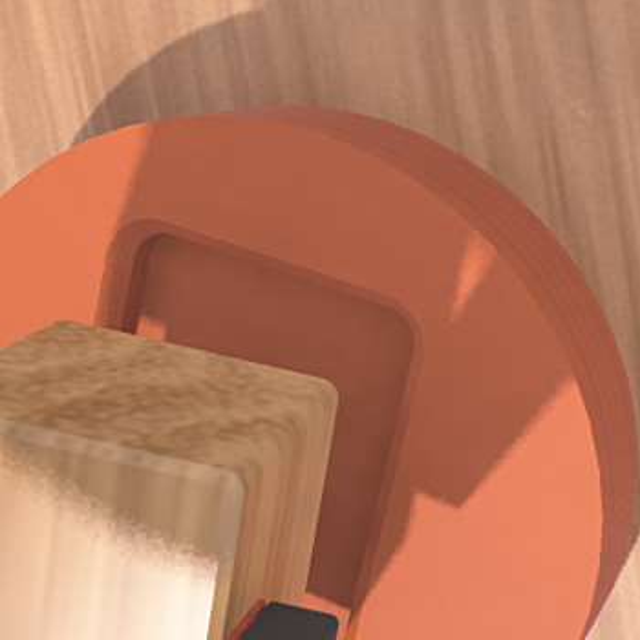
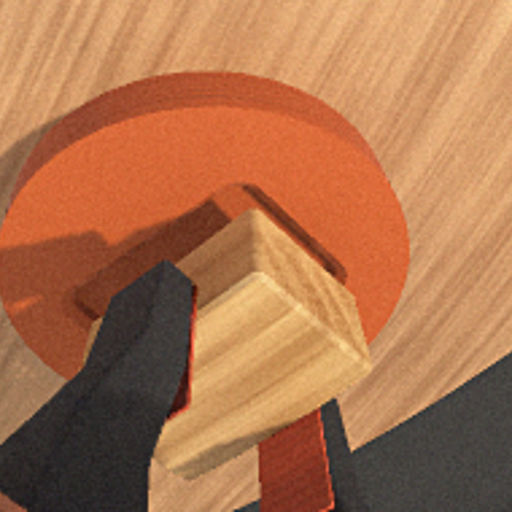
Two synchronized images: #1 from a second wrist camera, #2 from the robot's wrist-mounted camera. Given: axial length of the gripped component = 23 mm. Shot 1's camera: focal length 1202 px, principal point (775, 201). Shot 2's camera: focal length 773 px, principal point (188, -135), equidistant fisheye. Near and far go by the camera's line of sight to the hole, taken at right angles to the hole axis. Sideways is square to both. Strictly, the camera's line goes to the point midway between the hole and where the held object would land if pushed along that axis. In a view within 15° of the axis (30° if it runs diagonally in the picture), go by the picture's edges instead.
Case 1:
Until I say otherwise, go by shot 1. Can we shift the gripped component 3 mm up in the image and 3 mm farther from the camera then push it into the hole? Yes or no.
No. That move goes the wrong way. Swing the gripped component's rear end 7 degrees up in the image and 4 degrees farther from the camera, pivoting on its leading end. Twist it 2 degrees clockwise, as seen from its rear end. Move the gripped component 3 mm up in the image and 3 mm closer to the camera. Then guide it straight in.

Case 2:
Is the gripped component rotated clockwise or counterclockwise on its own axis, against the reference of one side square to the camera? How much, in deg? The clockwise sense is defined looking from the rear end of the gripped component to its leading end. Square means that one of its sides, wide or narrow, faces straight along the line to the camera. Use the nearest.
counterclockwise, 33 degrees
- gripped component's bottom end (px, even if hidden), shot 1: (172, 532)
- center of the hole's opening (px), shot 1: (228, 467)
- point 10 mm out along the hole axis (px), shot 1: (171, 502)
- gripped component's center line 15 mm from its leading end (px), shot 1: (92, 609)
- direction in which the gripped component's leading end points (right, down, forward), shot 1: [0.01, -0.21, 0.98]
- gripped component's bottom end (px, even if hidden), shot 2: (221, 314)
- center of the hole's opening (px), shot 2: (204, 296)
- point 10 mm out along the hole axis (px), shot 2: (206, 328)
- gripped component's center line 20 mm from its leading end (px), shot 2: (220, 379)
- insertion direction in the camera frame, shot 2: [-0.03, -0.16, 0.99]
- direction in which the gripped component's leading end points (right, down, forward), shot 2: [0.04, -0.05, 1.00]
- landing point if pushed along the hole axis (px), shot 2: (218, 285)
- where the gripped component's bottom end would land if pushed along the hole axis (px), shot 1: (222, 498)
